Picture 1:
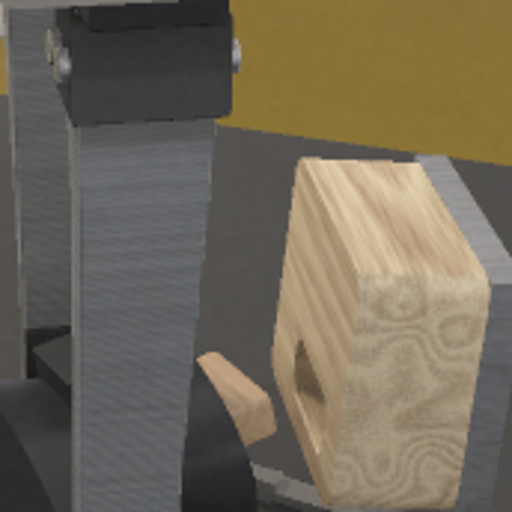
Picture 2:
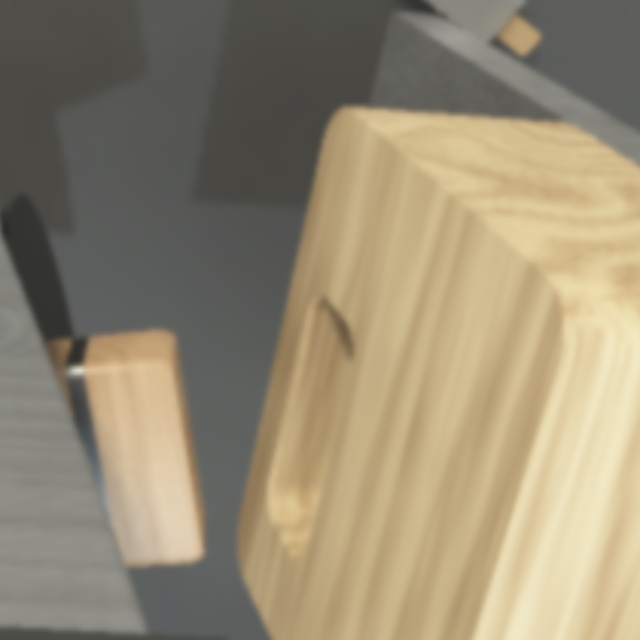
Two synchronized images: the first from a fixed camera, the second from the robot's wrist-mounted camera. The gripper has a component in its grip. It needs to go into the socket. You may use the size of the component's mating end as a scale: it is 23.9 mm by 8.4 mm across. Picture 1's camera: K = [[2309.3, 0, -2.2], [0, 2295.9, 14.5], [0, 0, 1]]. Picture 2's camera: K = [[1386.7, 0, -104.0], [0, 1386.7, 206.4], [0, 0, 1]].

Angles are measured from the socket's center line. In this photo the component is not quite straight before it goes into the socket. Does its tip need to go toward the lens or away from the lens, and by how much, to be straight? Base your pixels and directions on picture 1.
Toward the lens, 9°
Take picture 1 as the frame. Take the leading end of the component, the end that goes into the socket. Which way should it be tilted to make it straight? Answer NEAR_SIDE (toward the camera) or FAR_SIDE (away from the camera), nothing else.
NEAR_SIDE
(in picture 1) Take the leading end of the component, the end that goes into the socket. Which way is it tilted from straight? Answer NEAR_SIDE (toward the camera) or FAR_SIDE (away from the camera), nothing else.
FAR_SIDE
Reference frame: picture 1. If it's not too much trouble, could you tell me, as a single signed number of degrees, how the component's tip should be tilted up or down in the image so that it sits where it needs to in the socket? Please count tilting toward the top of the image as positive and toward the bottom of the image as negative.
-23°
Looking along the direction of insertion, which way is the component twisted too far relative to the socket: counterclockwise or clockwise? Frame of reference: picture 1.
counterclockwise
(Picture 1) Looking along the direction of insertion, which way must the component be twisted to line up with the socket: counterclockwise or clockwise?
clockwise
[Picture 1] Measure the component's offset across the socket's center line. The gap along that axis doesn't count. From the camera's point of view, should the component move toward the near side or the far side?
Toward the far side.
